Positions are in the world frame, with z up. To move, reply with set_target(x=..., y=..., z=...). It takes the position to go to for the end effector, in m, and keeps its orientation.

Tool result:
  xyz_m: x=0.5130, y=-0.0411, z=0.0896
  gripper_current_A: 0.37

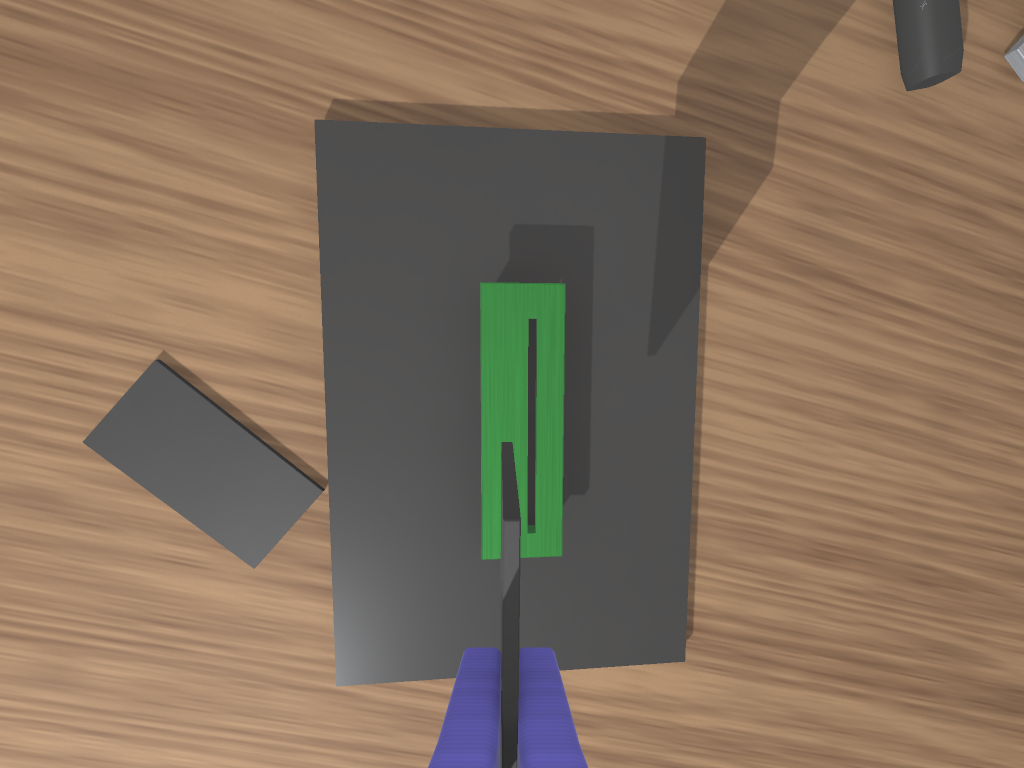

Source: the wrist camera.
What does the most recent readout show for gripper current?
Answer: 0.37 A
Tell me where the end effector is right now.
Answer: x=0.5130, y=-0.0411, z=0.0896
